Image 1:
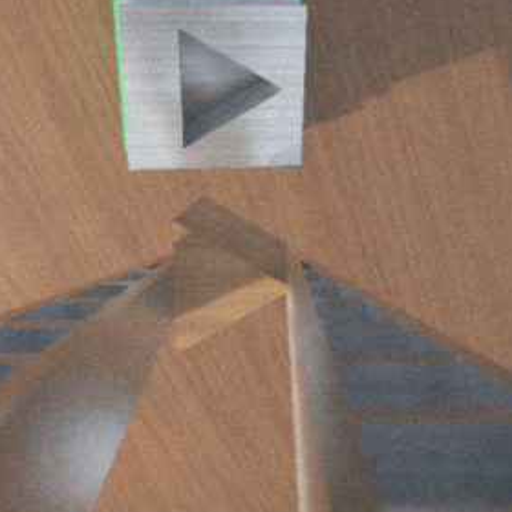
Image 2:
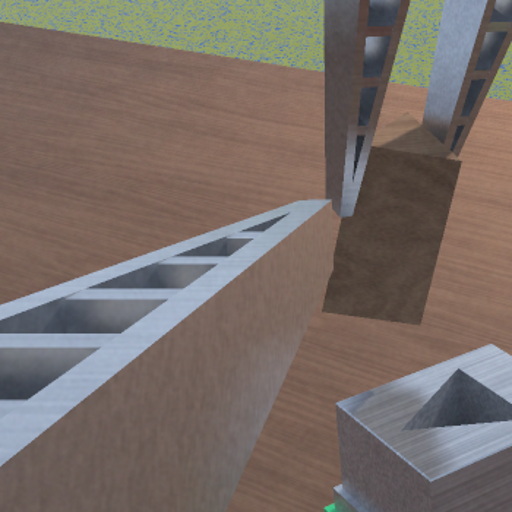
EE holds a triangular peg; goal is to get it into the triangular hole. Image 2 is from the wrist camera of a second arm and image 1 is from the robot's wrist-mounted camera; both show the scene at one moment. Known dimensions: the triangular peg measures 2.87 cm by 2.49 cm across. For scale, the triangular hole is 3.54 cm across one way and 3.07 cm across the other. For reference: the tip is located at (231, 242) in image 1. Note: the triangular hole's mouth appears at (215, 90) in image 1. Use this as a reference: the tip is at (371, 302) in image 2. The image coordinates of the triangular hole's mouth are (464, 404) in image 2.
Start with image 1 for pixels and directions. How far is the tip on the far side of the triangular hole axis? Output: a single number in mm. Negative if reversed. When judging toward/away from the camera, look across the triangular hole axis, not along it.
42
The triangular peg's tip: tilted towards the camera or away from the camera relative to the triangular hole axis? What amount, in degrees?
away, 16°
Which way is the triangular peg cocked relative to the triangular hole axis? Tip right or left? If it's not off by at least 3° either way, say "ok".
right
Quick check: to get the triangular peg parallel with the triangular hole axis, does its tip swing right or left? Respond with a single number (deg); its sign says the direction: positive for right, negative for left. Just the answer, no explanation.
-5
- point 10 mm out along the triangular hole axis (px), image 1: (217, 97)
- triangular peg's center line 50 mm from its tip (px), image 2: (405, 154)
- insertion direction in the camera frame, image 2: [0.03, 0.95, 0.31]
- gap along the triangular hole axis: 16 mm
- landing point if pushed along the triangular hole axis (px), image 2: (374, 351)
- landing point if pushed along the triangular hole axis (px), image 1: (227, 221)
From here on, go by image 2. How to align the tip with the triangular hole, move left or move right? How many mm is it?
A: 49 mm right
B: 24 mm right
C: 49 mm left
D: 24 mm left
B
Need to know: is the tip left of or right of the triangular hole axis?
left
